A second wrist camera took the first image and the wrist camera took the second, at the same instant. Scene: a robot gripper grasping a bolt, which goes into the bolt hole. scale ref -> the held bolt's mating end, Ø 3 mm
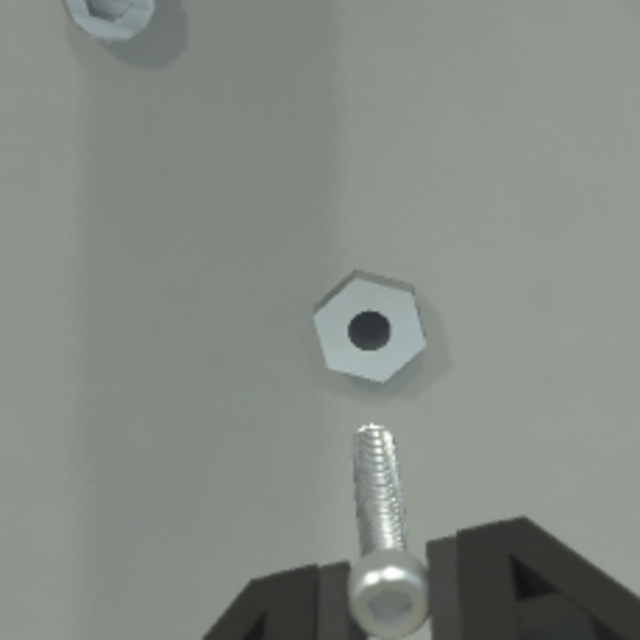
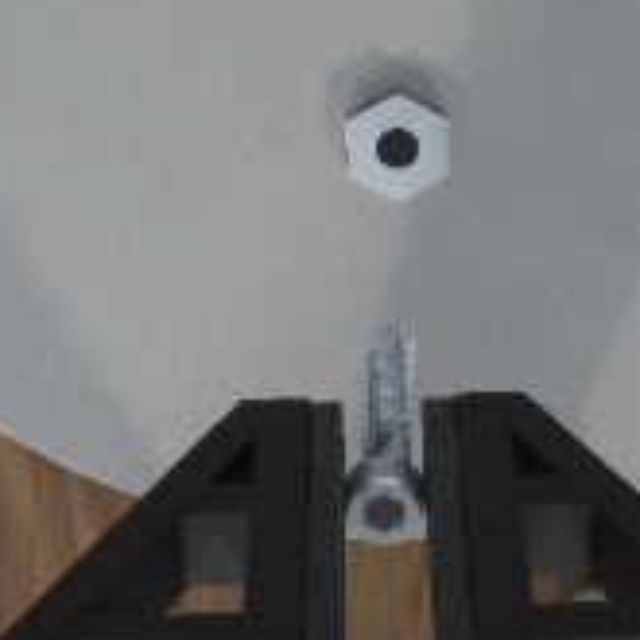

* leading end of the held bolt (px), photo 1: (373, 443)
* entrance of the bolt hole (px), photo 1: (369, 331)
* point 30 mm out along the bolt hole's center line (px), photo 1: (371, 521)
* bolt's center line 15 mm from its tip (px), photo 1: (385, 559)
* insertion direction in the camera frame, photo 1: [-0.02, -0.47, 0.88]
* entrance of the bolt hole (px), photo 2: (397, 148)
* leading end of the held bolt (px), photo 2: (392, 344)
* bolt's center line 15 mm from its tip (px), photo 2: (386, 464)
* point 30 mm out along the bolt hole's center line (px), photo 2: (408, 334)
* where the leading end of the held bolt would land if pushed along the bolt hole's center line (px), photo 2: (385, 186)
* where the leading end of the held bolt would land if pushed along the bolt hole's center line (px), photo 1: (371, 292)
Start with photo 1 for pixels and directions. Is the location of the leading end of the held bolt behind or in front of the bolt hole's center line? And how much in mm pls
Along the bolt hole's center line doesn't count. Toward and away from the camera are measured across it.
3.3 mm in front
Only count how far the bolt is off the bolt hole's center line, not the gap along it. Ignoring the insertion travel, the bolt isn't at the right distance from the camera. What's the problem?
It's too close to the camera.
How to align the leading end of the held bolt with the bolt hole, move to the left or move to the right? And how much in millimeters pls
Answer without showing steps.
0.2 mm left
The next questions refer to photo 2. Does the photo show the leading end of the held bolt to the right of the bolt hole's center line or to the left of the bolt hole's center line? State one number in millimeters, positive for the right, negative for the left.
-1.1
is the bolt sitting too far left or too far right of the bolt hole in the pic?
too far left
